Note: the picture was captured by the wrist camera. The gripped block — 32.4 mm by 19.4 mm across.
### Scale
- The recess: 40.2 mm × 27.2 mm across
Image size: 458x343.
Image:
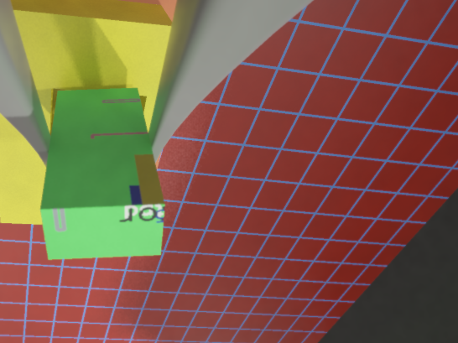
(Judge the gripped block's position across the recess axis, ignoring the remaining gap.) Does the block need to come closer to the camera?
No.
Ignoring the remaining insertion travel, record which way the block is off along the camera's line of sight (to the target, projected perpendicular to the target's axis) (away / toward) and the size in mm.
Toward, 7 mm
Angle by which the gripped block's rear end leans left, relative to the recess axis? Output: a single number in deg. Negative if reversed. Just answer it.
1
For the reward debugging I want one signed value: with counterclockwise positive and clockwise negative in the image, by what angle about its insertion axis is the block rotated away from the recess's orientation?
8°
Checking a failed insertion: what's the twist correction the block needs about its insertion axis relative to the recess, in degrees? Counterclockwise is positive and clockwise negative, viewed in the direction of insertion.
-8°
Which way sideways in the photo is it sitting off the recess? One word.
right
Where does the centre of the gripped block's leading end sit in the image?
(98, 110)
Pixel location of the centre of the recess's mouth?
(96, 120)
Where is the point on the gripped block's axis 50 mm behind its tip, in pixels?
(101, 184)
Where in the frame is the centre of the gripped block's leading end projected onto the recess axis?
(96, 124)
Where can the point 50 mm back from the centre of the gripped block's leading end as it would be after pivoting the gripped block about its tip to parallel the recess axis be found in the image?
(105, 185)
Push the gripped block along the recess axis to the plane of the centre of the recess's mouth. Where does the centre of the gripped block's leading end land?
(98, 106)
